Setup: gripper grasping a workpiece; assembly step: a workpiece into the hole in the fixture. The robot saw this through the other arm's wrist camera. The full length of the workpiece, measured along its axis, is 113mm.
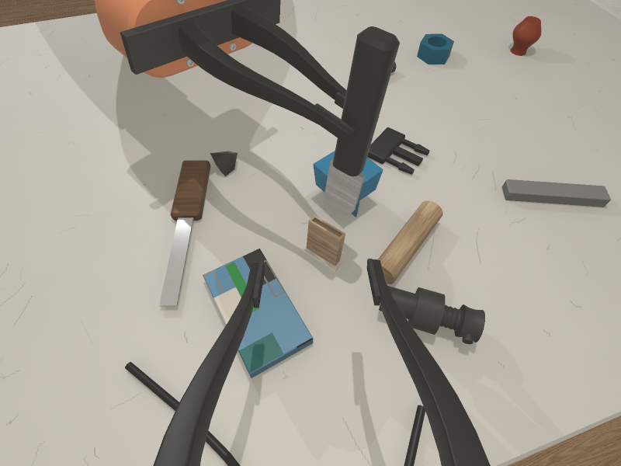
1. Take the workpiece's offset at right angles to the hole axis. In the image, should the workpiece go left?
Yes

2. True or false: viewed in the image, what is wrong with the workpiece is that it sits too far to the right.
True

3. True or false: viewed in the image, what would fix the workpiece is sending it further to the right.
False

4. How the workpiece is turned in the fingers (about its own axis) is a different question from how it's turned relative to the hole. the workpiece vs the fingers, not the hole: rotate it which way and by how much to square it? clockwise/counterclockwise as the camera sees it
clockwise, 10°

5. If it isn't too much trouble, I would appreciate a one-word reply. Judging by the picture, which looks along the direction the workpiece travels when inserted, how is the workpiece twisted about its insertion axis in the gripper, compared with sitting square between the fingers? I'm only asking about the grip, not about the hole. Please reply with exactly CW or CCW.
CCW

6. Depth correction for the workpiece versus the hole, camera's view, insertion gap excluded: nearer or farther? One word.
nearer

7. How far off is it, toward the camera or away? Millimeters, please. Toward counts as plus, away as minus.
-3 mm

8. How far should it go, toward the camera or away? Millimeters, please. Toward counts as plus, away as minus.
+3 mm

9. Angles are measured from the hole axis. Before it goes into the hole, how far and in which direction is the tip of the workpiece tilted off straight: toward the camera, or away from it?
3° away from the camera

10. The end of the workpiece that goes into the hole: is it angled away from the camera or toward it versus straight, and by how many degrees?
Away from the camera, 3°

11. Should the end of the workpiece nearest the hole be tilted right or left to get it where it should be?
right

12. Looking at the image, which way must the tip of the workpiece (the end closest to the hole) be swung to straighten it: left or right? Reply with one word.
right
